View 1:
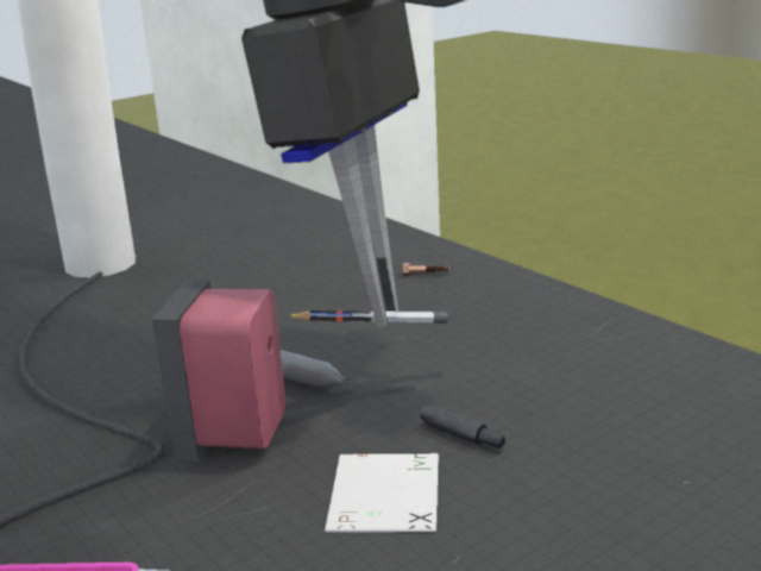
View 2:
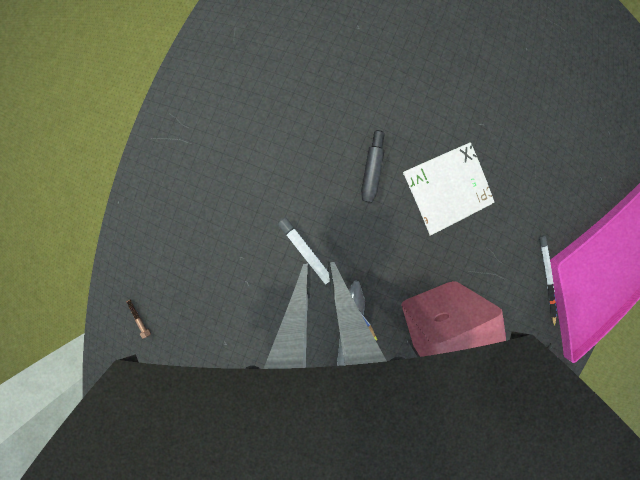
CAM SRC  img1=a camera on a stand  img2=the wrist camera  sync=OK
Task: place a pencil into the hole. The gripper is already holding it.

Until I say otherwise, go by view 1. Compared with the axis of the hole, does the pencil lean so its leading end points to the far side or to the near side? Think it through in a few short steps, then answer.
If it were straight, the pencil would be seen about 75° from end-on
It's seen about 95° from end-on
Its back end leans 95 - 75 = 20° to the far side, so its leading end points to the near side
Answer: near side
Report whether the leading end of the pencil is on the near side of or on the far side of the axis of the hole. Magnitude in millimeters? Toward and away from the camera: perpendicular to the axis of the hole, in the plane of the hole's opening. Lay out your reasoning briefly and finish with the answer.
View 1: leading end at (290, 315), hole at (270, 344)
View 2: leading end at (376, 340), hole at (441, 316)
Let g be the gap along the axis, d the offset away from view 1's camera, and s the offset downward in view 1
s ≈ -17.0 mm
In view 1 it looks 11.6 mm out along the axis: 0.96 g + 0.28 d = 11.6
In view 2 it looks -43.0 mm across the axis (right is positive): -0.98 d + 0.19 s = -43.0
Solving: g = 0.2 mm, d = 40.6 mm
Answer: 40.6 mm to the far side
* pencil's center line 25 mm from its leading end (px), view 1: (332, 316)
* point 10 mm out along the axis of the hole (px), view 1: (287, 345)
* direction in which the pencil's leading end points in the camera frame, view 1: [-0.98, -0.02, -0.19]
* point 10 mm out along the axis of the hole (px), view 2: (438, 303)
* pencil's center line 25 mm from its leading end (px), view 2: (353, 310)
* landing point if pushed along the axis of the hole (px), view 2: (377, 340)
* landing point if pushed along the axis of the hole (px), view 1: (290, 315)
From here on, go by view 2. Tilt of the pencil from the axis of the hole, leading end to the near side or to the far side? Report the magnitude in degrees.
6° to the near side
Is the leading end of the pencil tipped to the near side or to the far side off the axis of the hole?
near side
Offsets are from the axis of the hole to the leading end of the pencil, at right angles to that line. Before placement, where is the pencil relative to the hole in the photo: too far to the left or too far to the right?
It's too far to the left.
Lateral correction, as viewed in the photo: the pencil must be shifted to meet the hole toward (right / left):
Right
